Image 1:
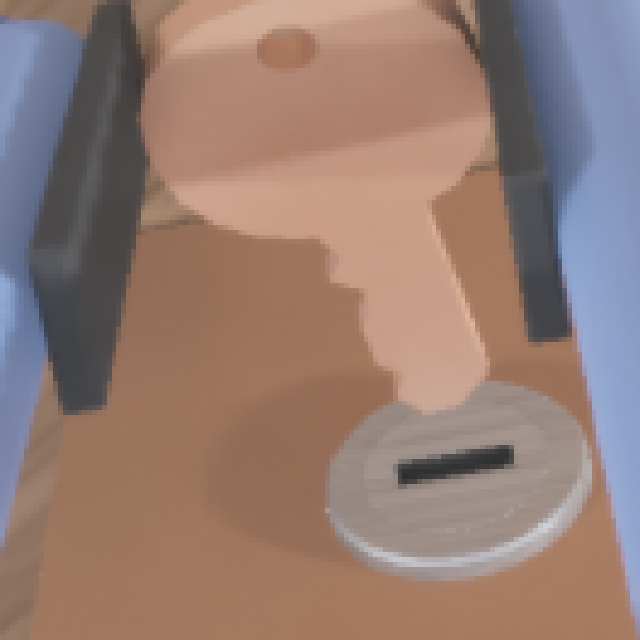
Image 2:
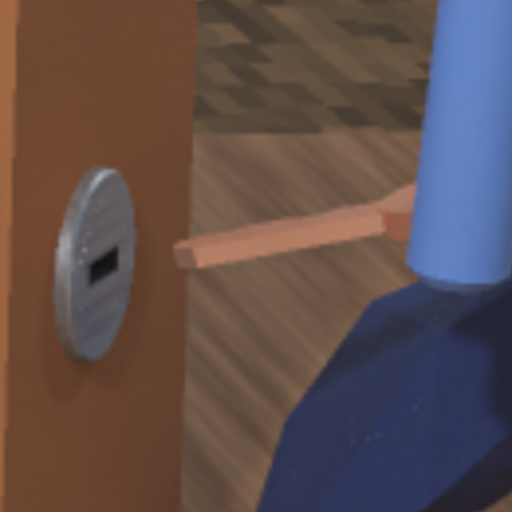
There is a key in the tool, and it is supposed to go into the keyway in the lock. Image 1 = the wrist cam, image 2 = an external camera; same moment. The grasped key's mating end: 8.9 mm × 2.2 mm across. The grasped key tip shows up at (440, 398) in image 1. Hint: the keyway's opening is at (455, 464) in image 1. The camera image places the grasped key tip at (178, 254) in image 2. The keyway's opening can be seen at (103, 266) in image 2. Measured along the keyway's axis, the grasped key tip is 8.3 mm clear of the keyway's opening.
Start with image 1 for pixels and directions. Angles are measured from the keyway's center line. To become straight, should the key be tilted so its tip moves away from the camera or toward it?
It should be tilted so its tip moves toward the camera.
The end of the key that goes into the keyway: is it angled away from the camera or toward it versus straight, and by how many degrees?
Away from the camera, 16°
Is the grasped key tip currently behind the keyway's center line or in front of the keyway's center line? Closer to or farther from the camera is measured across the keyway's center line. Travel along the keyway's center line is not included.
In front
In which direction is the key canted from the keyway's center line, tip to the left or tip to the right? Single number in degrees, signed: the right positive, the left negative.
7
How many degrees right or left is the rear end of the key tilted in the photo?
7° left.
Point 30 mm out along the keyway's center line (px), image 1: (385, 138)
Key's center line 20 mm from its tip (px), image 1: (371, 235)
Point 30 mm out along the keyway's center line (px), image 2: (376, 301)
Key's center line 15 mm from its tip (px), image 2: (314, 228)
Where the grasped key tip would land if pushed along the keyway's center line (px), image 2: (103, 244)
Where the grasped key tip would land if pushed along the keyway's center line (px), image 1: (458, 485)
